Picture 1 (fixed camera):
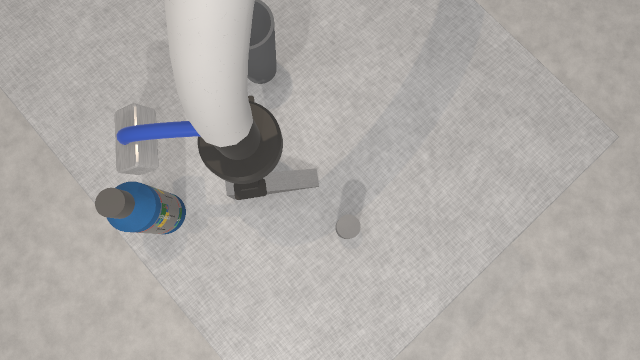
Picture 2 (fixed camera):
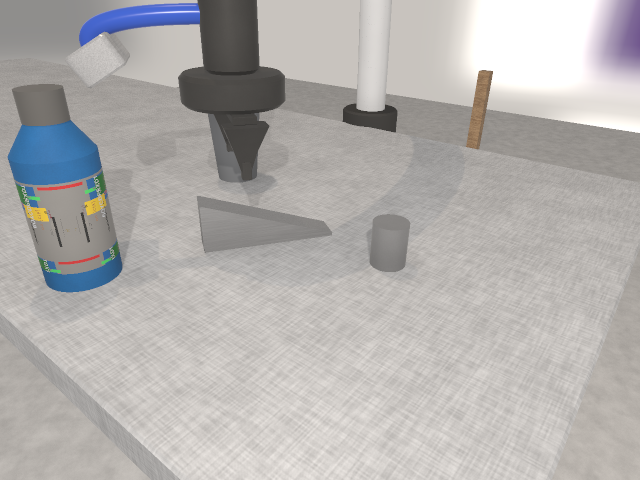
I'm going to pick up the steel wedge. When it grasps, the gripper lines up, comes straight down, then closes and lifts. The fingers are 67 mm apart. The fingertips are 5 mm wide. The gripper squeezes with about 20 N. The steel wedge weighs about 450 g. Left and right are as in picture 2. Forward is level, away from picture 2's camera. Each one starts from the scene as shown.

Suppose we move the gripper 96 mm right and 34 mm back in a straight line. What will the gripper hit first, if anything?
Nothing

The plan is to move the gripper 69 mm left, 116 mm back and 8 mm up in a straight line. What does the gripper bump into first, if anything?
The bottle

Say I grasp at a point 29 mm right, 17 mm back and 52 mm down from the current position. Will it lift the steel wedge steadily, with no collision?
Yes.

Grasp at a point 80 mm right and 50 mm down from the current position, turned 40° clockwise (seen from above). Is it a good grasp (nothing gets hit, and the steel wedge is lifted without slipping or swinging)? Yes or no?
No

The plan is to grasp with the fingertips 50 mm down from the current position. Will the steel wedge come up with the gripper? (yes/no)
no

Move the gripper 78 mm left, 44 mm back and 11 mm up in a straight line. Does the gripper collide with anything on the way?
Yes.

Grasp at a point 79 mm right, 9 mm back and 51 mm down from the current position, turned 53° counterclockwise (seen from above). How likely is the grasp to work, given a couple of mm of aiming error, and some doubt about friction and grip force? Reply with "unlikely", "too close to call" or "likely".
unlikely

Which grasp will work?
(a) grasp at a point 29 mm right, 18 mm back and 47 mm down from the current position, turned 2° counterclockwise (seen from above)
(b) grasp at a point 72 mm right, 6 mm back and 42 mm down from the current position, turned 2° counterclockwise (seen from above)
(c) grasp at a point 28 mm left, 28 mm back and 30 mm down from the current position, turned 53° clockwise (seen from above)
(a)

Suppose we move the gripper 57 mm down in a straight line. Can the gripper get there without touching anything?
No.
